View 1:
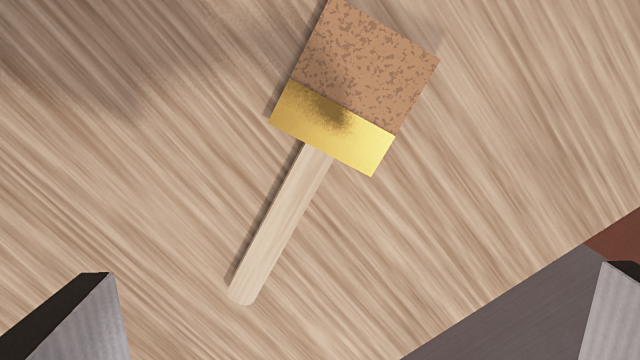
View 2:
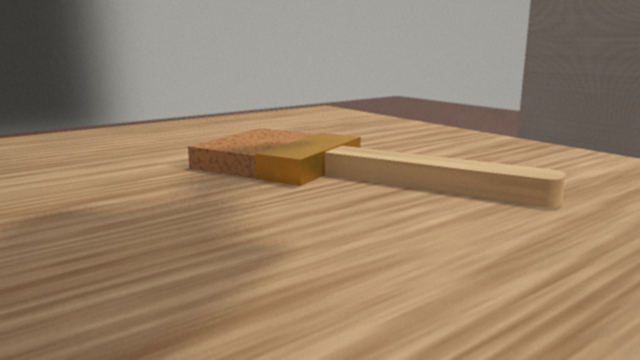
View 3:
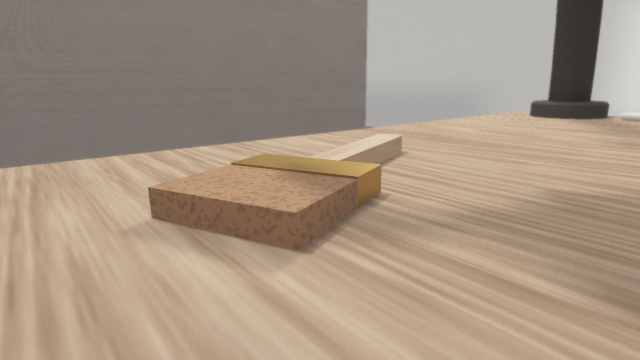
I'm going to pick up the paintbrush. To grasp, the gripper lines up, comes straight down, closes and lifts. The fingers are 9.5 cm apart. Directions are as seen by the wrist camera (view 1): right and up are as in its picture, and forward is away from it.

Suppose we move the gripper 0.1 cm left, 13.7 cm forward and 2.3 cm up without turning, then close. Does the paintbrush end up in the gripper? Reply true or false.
true

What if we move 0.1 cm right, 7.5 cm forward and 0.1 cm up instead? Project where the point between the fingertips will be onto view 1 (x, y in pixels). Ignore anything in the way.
(343, 246)

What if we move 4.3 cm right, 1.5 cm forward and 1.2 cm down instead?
(531, 343)

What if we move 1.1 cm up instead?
(361, 265)
